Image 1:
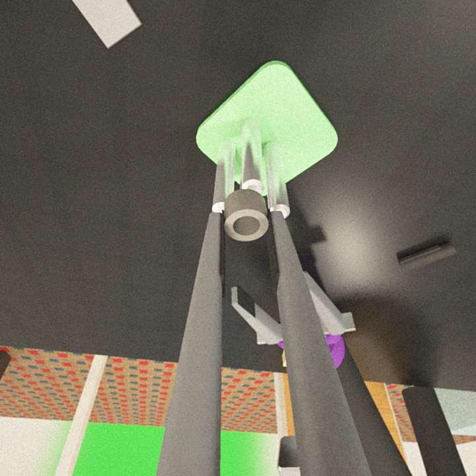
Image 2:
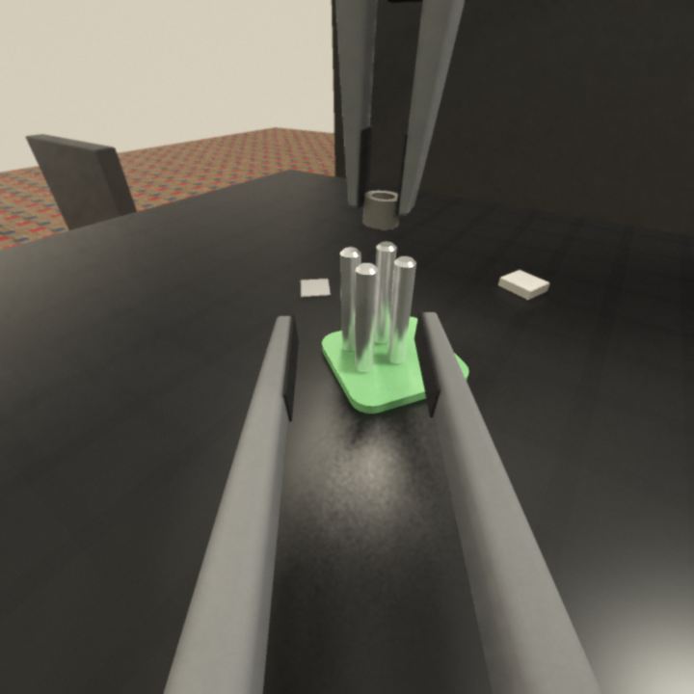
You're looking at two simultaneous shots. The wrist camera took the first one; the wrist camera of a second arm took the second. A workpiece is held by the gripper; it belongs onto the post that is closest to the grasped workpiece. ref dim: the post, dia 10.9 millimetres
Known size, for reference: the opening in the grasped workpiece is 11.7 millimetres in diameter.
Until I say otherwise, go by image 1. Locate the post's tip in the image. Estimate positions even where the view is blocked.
[253, 190]
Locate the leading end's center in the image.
[244, 204]
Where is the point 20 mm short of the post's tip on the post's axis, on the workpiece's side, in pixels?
[254, 219]
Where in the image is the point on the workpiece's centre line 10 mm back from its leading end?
[245, 219]
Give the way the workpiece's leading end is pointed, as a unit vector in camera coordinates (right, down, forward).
[-0.04, -0.73, 0.69]
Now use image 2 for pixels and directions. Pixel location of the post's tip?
[386, 244]
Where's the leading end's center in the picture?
[380, 223]
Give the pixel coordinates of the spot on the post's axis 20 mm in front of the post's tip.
[389, 206]
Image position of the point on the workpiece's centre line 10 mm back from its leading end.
[382, 203]
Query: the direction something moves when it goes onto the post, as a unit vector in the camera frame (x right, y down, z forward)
[0.00, 0.79, 0.61]
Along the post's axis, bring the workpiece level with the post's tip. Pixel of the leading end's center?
[379, 242]
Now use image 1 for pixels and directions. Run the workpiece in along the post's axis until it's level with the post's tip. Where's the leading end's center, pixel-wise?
[244, 190]
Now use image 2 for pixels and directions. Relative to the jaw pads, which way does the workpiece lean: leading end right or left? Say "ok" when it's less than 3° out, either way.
ok
